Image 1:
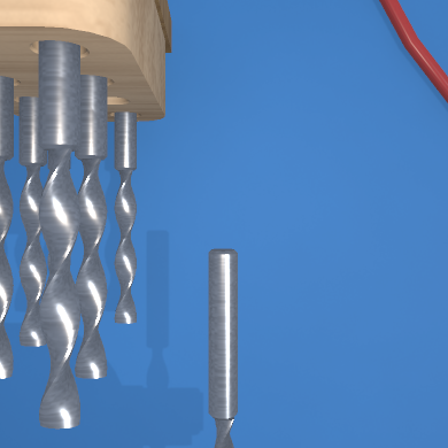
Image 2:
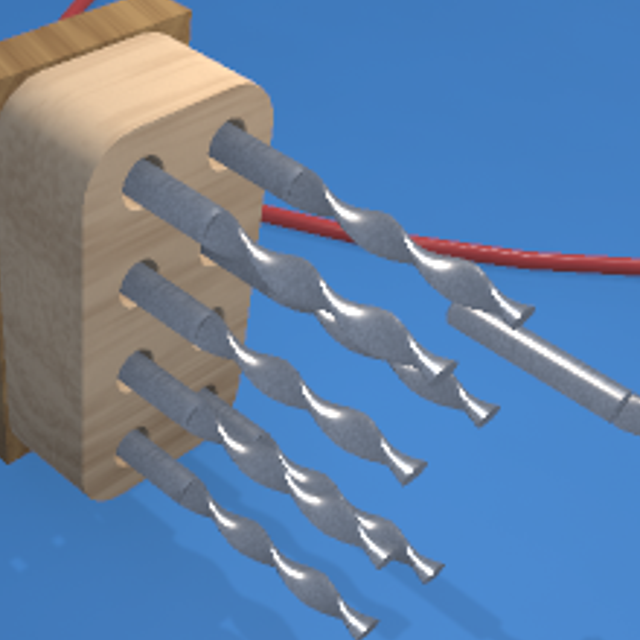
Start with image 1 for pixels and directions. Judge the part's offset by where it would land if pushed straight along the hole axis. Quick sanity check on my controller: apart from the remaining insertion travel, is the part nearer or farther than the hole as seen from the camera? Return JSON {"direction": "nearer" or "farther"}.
{"direction": "nearer"}
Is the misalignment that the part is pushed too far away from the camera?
No
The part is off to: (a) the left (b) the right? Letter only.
b
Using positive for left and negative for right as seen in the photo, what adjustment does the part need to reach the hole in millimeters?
+27 mm
